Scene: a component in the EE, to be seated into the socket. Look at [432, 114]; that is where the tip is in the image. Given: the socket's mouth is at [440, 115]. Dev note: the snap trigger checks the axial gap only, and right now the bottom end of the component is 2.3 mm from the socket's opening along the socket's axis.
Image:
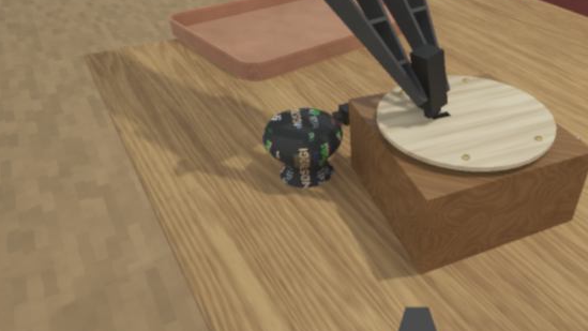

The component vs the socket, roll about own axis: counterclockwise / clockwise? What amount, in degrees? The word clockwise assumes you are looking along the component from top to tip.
Hard to tell from this view: probably between 6 degrees counterclockwise and 35 degrees counterclockwise. I'd look again from closer, or from another side.
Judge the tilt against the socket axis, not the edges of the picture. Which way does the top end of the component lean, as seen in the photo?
Left
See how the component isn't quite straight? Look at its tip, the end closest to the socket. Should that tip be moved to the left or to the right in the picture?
Left
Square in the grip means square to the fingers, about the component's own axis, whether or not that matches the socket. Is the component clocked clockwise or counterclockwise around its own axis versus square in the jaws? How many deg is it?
Hard to tell from this view: somewhere between 16 degrees clockwise and 12 degrees counterclockwise. A closer look or another angle would help.
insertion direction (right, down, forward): [-0.05, 0.80, 0.60]
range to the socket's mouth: 27.9 cm
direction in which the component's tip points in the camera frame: [0.11, 0.75, 0.65]
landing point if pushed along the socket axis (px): [432, 117]
